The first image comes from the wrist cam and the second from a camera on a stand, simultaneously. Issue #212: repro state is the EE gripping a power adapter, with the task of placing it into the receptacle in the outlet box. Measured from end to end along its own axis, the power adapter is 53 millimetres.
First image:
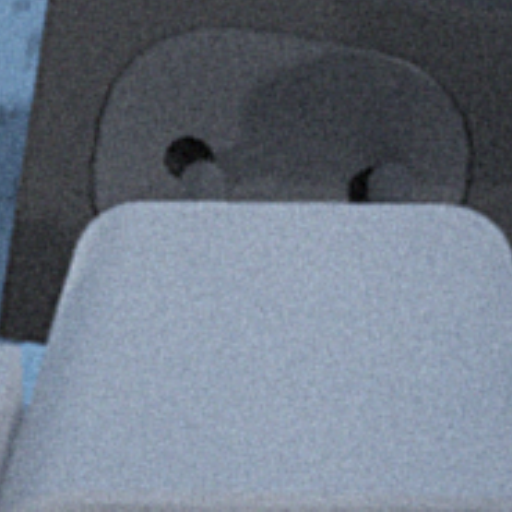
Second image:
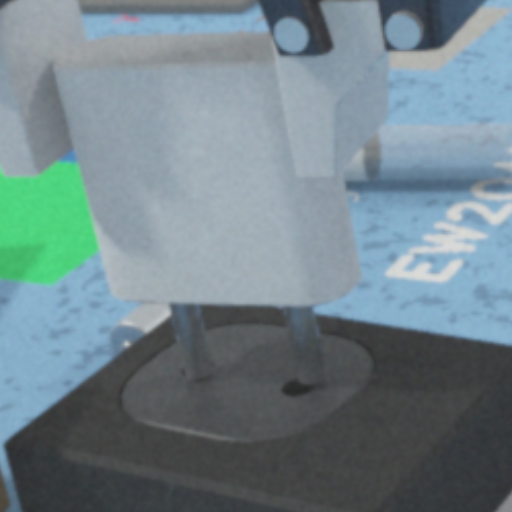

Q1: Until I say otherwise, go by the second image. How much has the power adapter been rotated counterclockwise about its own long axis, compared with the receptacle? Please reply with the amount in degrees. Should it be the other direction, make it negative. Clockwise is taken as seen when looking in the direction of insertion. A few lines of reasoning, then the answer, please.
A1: Across its tip, its midline runs from [188, 374] to [325, 379]
Matched to the receptacle, that would run from [195, 366] to [319, 387]
So it's rolled about 11° counterclockwise
Answer: 11
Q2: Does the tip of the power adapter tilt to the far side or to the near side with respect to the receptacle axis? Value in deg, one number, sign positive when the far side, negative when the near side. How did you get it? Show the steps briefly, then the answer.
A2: Tip at [256, 377]
50 mm back along its center line: [188, 70]
If it were straight, that would be at [193, 70]
The difference has a component of 1.4 px to the far side
At about 2.27 px/mm, that's 1.4 / 2.27 = 0.6 mm
Its tail end leans asin(0.6 / 50) = 1° that way, so its tip points to the near side
Answer: -1
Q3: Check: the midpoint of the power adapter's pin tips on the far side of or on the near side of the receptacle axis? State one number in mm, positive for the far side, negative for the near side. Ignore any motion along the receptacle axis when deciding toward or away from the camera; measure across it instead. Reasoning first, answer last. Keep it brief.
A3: The second image: tip at [256, 377], receptacle at [247, 377]
The first image: tip at [297, 179], receptacle at [280, 175]
Let g be the gap along the axis, d the offset away from the second image's camera, and s the offset to the right in the second image
s ≈ 1.3 mm
In the second image it looks -0.2 mm out along the axis: 0.87 g + 0.49 d = -0.2
In the first image it looks 0.4 mm out along the axis: 0.49 g - 0.74 d - 0.46 s = 0.4
Solving: g = 0.4 mm, d = -1.1 mm
Answer: -1.1
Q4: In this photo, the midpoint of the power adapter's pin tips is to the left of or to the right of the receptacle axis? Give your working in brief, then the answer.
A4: Tip at [256, 377], receptacle at [247, 377]
Gap along the axis ≈ 0.4 mm
Pushed straight in, it lands at [256, 379]
Its miss has a component of 8.6 px right
Scale that way ≈ 6.7 px/mm
Offset = 8.6 / 6.7 = 1.3 mm
Answer: right
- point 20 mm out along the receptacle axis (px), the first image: [278, 287]
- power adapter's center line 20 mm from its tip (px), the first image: [292, 292]
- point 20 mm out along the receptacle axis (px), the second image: [223, 261]
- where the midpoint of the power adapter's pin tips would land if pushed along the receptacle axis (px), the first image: [297, 177]
